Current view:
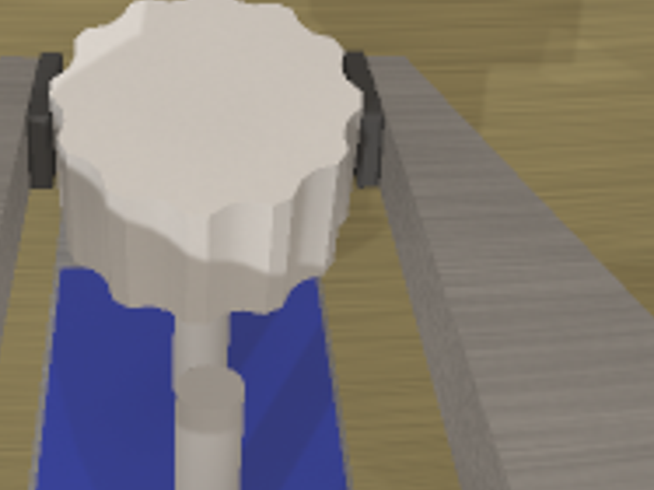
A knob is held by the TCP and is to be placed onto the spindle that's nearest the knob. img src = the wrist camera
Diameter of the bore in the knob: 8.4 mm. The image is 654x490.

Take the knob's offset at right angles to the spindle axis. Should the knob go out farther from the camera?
Yes

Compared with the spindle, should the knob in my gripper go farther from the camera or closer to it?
It should go farther from the camera.

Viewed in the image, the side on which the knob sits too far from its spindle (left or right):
Left

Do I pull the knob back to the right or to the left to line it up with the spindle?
right

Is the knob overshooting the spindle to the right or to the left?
left

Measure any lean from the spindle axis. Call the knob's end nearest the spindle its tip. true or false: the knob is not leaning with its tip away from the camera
false

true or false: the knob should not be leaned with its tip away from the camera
true

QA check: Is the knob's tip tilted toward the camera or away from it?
The tip is tilted 16° away from the camera.
